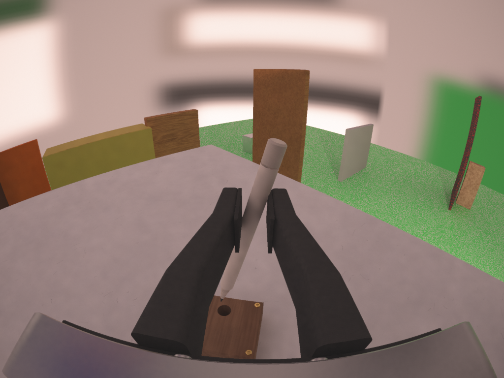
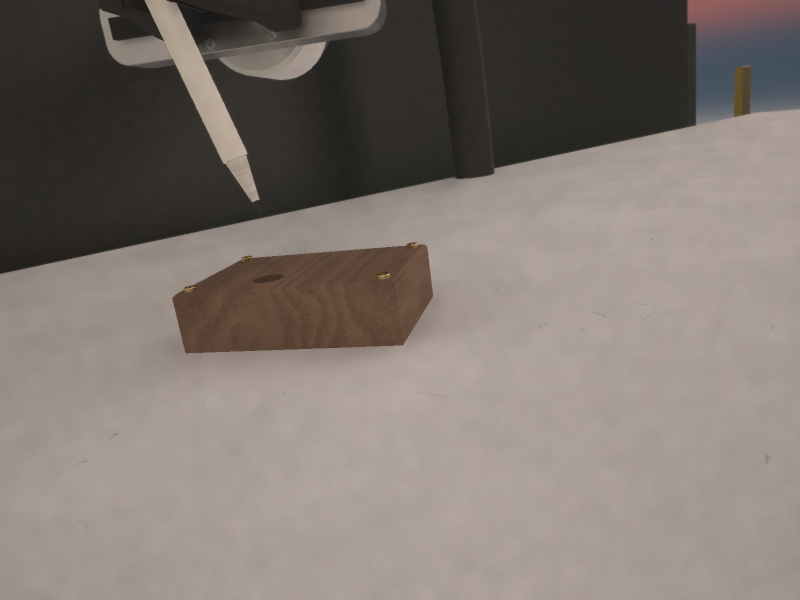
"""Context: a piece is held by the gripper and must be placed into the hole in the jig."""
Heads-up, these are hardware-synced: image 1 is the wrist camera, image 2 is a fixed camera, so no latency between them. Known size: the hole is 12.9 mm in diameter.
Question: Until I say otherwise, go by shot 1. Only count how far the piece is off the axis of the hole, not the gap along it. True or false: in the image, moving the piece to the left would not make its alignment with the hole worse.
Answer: False
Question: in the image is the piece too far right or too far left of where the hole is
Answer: too far left
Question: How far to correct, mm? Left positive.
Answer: -1.7 mm
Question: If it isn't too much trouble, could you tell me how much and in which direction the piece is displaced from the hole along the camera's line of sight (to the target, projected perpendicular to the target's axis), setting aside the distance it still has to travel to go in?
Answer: 6.5 mm toward the camera
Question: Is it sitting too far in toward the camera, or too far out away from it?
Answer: Too far in toward the camera
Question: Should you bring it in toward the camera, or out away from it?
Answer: Out away from it
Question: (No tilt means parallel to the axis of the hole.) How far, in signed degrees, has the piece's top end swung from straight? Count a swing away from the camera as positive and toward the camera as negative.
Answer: -3.7°
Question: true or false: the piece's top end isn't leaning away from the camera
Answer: true
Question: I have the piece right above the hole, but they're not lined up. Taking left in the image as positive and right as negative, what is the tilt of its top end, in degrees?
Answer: -15.2°
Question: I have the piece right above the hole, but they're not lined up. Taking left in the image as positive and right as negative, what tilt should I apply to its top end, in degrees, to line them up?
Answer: 15.2°
